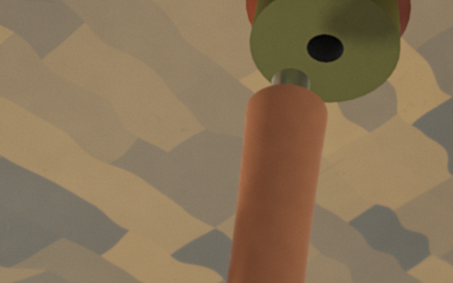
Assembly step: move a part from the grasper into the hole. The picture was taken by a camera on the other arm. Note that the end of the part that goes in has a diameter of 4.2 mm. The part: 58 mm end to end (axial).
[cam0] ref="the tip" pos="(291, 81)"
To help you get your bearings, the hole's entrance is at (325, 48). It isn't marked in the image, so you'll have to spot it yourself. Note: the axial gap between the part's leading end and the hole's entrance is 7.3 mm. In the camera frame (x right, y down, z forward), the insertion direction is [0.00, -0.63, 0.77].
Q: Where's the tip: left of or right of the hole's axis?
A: Left

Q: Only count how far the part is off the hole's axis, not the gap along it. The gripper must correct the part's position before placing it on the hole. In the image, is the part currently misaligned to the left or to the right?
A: To the left

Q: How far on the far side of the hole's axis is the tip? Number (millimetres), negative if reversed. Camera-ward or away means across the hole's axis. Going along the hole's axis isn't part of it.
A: -1

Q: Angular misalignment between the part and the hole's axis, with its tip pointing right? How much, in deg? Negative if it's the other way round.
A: 0

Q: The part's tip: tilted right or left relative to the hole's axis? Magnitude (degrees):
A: 0°
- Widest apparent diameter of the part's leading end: 38 px
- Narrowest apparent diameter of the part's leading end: 28 px
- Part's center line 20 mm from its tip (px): (272, 233)
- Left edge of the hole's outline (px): (306, 46)
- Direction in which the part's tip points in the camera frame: [0.00, -0.63, 0.77]
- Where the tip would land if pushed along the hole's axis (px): (296, 39)
